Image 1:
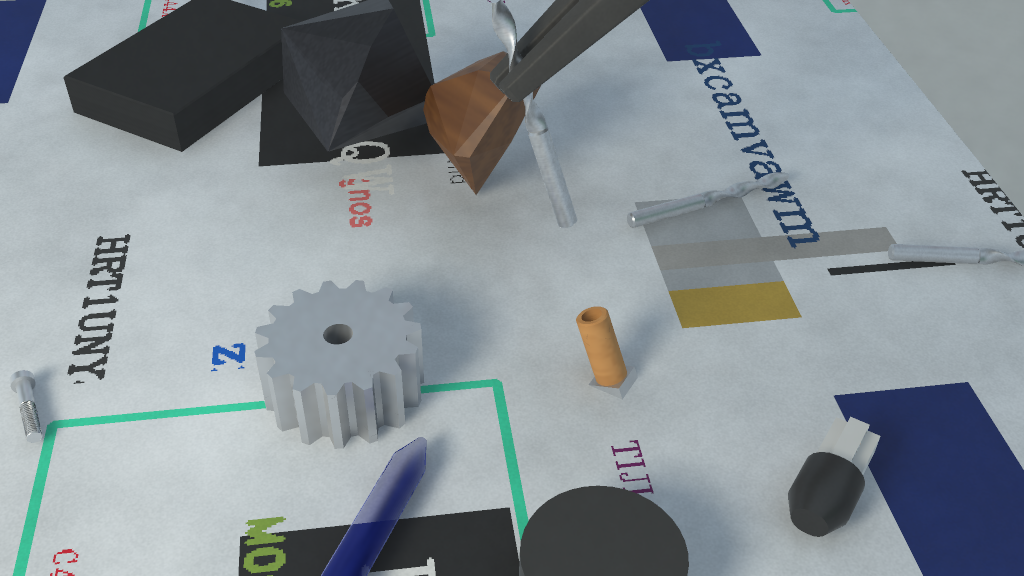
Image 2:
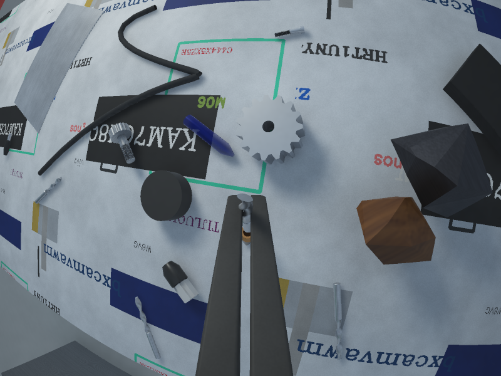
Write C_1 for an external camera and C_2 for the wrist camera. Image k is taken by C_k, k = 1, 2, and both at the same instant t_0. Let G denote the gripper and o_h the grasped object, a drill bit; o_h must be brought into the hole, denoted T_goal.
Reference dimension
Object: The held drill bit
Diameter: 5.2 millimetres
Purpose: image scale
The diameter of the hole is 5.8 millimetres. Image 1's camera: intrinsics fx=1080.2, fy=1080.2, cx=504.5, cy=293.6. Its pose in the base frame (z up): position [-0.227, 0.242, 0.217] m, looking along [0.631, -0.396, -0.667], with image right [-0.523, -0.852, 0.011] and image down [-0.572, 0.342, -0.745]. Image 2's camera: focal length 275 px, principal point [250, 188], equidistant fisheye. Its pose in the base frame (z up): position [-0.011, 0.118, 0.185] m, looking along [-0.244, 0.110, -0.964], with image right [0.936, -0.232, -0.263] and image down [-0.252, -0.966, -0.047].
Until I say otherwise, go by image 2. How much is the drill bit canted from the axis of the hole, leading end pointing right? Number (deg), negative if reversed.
+1

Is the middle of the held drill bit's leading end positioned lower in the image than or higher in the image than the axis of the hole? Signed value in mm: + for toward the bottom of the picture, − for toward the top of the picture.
+1.6

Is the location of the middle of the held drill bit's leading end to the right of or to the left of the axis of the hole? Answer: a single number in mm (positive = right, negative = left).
0.0
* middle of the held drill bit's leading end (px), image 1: [568, 223]
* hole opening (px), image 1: [591, 315]
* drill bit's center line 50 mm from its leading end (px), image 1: [509, 41]
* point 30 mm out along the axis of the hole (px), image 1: [560, 219]
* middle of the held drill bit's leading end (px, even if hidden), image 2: [248, 227]
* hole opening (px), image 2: [247, 232]
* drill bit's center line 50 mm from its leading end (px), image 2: [245, 205]
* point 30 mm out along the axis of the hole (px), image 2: [248, 224]
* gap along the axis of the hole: 27.9 mm
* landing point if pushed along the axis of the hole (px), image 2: [247, 234]
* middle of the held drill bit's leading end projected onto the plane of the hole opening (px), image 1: [596, 312]
